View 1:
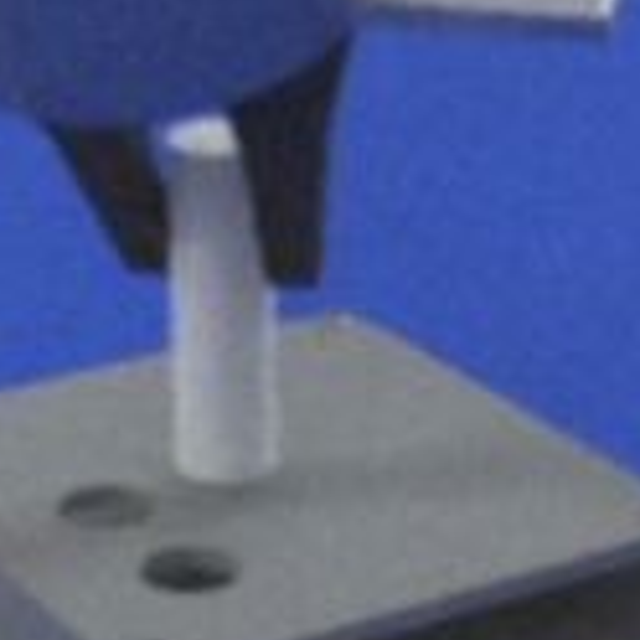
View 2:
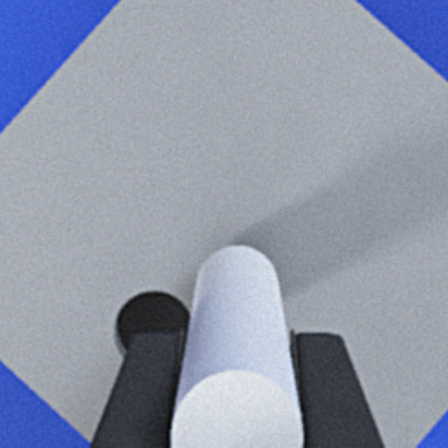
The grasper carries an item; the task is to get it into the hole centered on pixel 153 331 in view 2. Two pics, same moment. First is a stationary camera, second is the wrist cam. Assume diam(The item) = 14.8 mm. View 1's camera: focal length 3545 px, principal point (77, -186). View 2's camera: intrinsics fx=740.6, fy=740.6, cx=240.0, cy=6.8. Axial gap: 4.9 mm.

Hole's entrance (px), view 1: (106, 507)
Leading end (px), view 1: (226, 461)
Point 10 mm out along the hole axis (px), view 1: (104, 444)
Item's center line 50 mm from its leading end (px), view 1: (218, 140)
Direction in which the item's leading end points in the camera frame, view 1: [0.03, 0.97, 0.24]
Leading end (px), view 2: (237, 287)
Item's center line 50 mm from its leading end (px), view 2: (237, 434)
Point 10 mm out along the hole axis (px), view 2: (147, 354)
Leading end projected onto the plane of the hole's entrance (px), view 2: (237, 278)
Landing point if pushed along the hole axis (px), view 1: (226, 492)
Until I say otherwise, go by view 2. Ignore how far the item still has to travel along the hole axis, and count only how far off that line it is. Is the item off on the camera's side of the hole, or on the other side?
the camera's side
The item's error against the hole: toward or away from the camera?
Toward
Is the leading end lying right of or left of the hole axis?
Right
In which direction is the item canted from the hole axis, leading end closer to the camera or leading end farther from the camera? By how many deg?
0.0 deg
